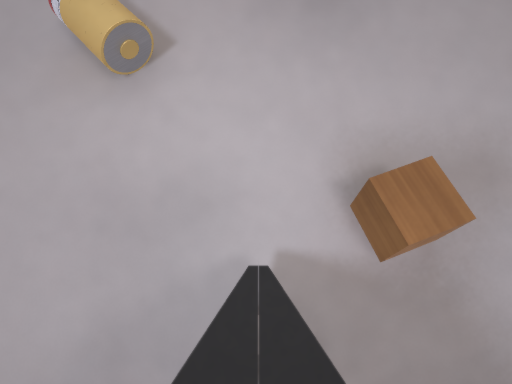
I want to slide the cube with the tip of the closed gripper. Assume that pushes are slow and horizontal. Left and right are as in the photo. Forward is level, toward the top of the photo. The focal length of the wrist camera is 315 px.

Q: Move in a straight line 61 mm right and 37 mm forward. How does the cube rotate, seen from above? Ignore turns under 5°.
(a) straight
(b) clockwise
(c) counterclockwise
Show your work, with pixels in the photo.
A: The push goes from (258, 278) to (397, 193).
In the photo, it goes mostly right.
The center of mass is at (405, 211). Projected to the push's height, it's at (409, 207).
The push's line passes above the center of mass.
Pushing right, above the center of mass, turns it clockwise.
Answer: b
